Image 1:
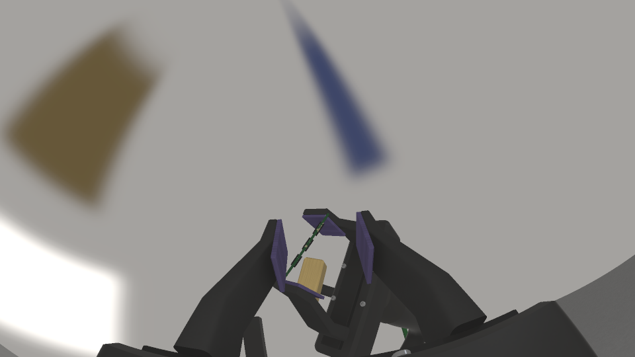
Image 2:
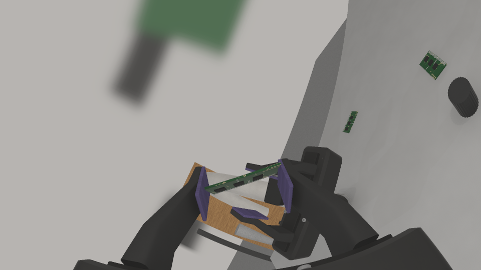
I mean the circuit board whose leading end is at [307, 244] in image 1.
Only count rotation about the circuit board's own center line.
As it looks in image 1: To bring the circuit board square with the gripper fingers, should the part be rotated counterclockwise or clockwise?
Counterclockwise
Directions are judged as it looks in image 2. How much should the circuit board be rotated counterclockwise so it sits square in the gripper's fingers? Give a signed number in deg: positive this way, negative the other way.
-13
